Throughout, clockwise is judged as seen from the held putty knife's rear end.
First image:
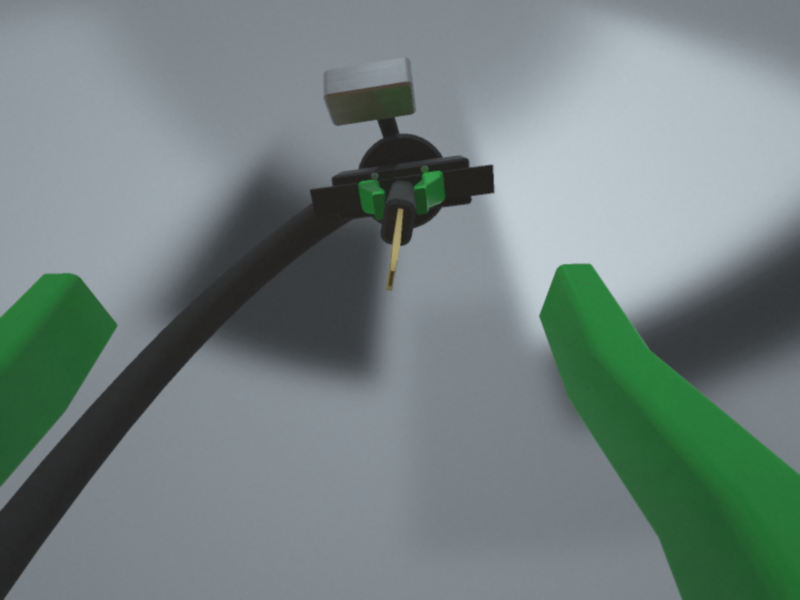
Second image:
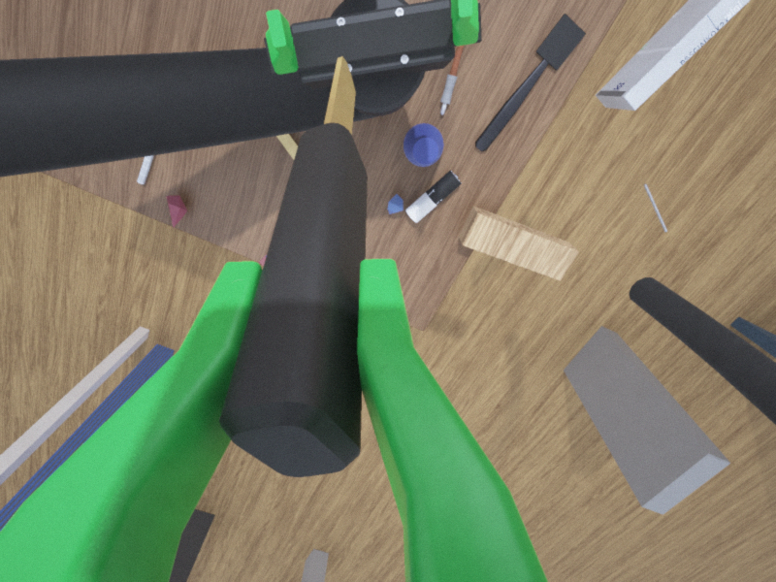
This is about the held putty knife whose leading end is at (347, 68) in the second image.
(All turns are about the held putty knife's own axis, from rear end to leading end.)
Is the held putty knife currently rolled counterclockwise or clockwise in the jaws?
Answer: counterclockwise
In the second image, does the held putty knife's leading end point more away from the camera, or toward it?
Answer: away
